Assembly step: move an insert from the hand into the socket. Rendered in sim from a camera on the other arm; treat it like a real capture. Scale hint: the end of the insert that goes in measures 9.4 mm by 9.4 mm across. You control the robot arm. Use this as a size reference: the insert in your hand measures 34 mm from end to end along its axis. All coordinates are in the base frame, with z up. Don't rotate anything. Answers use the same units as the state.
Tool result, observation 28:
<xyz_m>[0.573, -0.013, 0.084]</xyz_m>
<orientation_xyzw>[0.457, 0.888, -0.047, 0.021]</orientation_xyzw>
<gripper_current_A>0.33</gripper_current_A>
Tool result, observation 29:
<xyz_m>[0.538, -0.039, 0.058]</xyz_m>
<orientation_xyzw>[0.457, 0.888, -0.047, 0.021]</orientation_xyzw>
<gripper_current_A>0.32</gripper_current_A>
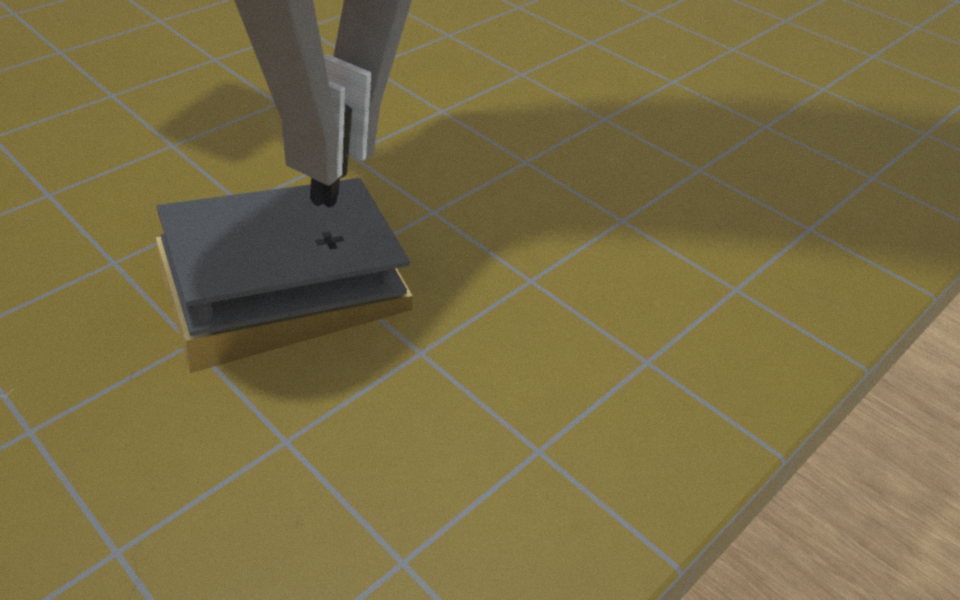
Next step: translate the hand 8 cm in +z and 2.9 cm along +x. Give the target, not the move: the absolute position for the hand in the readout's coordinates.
[0.567, -0.039, 0.138]

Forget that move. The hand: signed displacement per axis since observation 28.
[-0.035, -0.026, -0.026]
